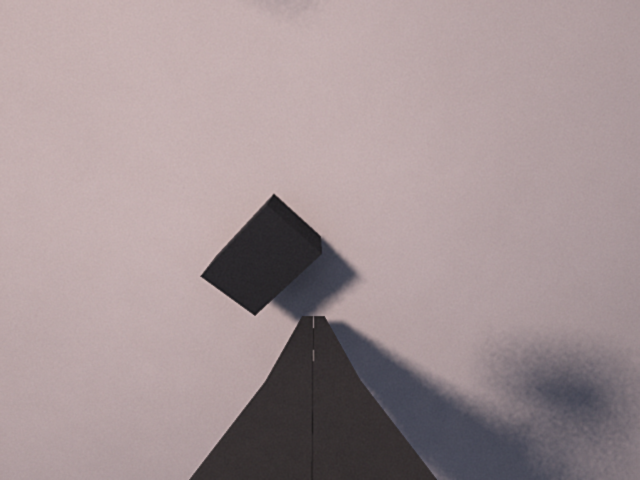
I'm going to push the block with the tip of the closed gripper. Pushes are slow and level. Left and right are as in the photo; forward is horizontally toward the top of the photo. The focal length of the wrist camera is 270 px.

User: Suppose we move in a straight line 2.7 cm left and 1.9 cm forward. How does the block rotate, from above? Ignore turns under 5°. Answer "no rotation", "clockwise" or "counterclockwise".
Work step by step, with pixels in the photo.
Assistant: The push goes from (313, 324) to (252, 291).
In the photo, it goes mostly left.
The center of mass is at (264, 255).
The push's line passes below the center of mass.
Pushing left, below the center of mass, turns it clockwise.
Answer: clockwise

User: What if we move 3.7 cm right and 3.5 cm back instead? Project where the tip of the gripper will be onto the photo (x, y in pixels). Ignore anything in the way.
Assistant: (384, 376)
